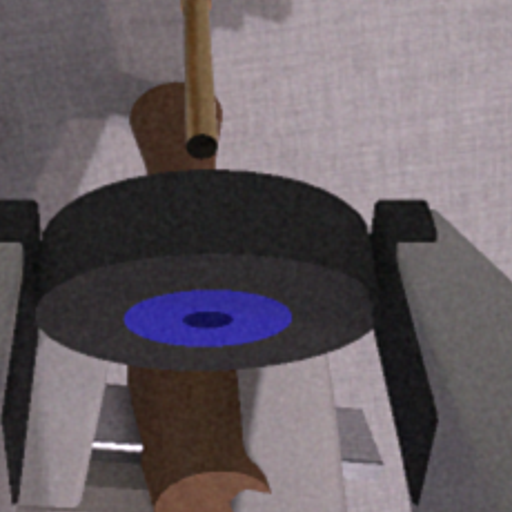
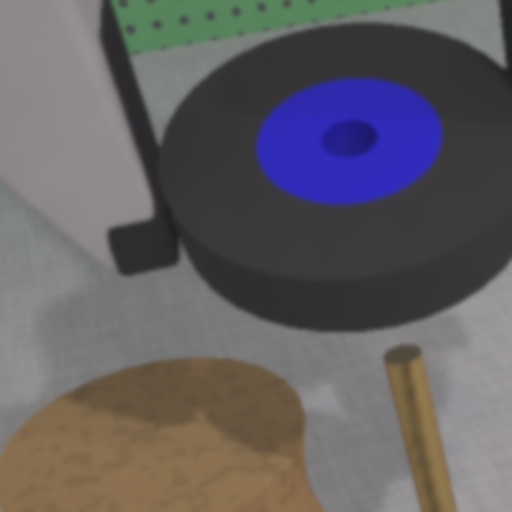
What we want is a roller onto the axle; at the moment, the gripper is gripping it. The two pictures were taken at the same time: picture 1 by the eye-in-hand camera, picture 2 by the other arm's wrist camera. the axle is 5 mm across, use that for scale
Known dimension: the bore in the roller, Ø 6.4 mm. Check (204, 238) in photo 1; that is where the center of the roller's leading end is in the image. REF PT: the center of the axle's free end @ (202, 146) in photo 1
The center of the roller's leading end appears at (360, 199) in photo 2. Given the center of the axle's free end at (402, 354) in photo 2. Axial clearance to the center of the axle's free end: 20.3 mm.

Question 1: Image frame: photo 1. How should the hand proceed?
Swing the roller's tail end 22° toward the camera, pivoting on its leading end. Shift the roller 3.4 mm away from the camera. Then guide it straight on.
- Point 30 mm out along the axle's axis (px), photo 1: (210, 325)
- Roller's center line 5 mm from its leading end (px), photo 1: (206, 280)
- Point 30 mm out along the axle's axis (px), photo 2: (349, 129)
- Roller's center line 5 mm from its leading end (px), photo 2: (355, 168)
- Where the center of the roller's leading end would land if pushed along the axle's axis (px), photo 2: (395, 342)
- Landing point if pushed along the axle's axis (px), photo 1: (199, 129)
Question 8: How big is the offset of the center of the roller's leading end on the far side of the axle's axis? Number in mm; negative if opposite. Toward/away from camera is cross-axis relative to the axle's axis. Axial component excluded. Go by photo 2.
3.3
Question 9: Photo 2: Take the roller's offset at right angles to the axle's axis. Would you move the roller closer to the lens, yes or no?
Yes
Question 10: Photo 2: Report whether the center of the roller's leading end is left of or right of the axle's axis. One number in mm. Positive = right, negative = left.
-0.6
